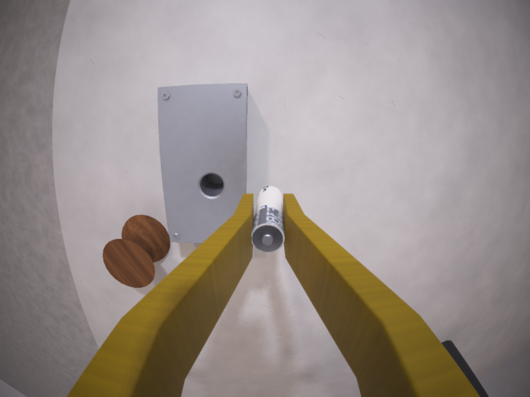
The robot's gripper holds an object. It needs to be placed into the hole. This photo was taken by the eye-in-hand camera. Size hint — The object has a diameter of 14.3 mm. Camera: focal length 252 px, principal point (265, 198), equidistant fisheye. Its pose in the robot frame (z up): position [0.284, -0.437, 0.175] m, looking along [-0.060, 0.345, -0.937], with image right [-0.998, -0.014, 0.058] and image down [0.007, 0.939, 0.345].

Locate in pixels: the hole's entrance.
(211, 185)
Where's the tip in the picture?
(270, 197)
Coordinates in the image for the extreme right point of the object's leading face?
(282, 198)
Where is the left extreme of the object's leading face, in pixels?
(258, 195)
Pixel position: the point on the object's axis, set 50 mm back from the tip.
(267, 239)
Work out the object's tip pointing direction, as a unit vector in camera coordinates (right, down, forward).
[0.04, -0.35, 0.94]
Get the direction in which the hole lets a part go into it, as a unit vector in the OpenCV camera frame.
[-0.06, -0.34, 0.94]
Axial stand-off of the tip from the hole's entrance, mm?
5.4 mm
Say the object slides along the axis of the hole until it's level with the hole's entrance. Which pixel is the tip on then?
(269, 194)
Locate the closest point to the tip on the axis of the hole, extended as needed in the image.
(210, 188)
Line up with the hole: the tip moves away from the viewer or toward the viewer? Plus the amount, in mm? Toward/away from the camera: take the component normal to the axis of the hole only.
Toward, 1.4 mm
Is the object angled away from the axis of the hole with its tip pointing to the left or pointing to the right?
Right
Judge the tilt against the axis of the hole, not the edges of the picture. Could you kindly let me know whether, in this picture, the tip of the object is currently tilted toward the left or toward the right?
The tip is tilted toward the right.
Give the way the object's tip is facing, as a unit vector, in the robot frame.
[-0.10, -0.01, -0.99]
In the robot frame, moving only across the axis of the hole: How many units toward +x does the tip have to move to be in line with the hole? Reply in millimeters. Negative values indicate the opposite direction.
35.7
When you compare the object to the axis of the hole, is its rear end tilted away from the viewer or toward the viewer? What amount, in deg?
Away, 1.2 degrees
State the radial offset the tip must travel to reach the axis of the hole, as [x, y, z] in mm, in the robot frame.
[35.7, -5.7, 0.0]
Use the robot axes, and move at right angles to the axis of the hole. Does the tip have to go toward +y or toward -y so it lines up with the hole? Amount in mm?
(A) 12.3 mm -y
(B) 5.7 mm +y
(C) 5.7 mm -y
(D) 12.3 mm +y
C
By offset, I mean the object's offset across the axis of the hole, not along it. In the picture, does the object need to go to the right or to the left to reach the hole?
It needs to go to the left.
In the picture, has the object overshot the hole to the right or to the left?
It has overshot to the right.
